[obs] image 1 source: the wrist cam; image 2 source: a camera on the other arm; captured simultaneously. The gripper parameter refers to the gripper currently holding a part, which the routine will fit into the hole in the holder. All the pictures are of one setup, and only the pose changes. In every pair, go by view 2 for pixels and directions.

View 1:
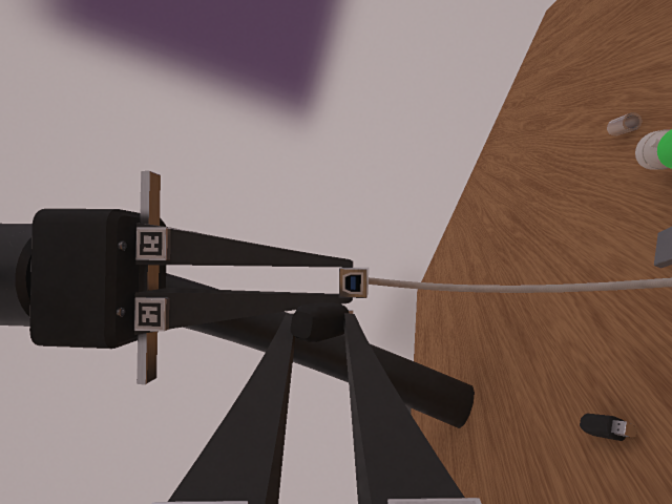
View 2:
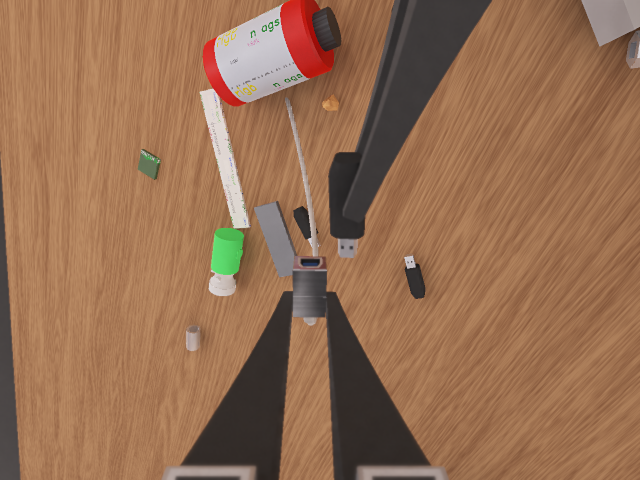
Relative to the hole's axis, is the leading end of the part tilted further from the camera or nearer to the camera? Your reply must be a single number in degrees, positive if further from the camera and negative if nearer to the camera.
17
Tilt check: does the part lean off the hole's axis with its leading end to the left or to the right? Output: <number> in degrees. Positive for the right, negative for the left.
3
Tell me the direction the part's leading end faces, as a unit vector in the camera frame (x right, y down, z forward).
[0.04, 0.77, 0.63]

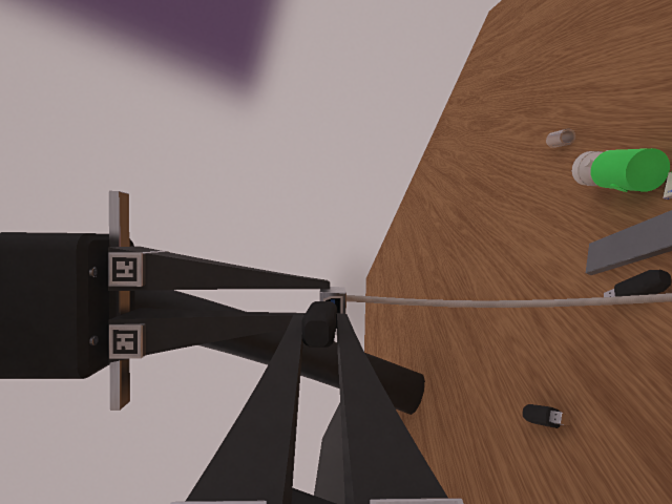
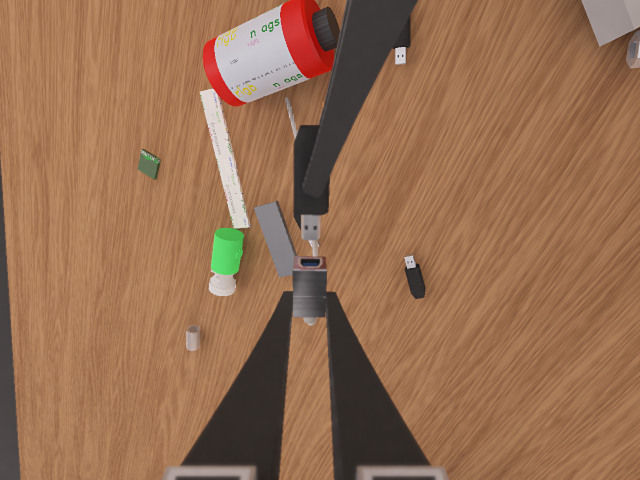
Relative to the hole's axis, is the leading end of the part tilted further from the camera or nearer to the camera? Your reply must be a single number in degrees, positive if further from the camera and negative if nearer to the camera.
3
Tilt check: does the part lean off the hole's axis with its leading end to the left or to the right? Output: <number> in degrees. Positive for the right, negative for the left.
0
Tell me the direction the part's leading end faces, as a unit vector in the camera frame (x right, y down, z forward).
[-0.03, 0.90, 0.43]
